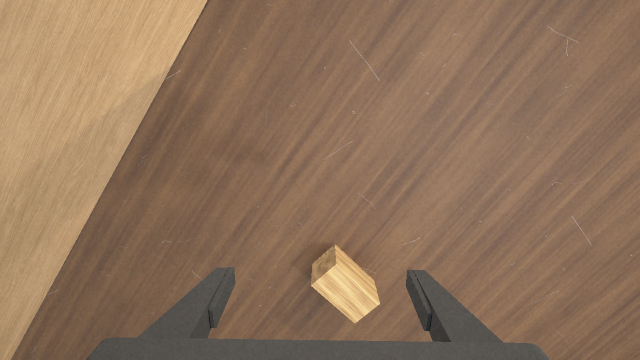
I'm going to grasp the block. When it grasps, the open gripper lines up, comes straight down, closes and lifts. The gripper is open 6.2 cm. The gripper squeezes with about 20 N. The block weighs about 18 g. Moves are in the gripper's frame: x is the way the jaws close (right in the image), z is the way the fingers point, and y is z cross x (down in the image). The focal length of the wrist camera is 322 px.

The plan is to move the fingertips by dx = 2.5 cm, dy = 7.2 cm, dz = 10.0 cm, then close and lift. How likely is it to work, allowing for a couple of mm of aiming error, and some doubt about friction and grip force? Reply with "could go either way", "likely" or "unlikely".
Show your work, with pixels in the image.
Open fingertips: (311, 283) and (396, 284)
Their height above the table: 1.6 cm
Way in: clear.
The fingers overlap it by 1.2 cm from their tips.
Width at the pads: 3.6 cm
Once gripped, the pads press on it about 15° from head-on.
Weight: about 18 g
Center of mass: (344, 282), 0.1 cm horizontally from the middle of where it's gripped
The pads can hold that.
Answer: likely

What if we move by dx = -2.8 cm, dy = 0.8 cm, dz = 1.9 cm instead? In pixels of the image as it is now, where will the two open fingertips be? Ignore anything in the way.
(182, 264) and (327, 266)

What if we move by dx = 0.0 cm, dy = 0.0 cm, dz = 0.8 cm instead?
(240, 262) and (400, 264)

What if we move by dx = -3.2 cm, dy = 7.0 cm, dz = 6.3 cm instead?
(216, 315) and (317, 316)

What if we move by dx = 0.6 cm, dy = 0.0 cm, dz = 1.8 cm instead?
(260, 250) and (409, 251)

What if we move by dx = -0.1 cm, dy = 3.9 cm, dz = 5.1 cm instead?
(262, 284) and (374, 285)

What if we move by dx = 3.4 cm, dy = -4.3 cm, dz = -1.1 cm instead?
(330, 168) and (544, 171)

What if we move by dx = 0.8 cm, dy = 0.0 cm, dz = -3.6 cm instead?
(230, 354) and (472, 358)
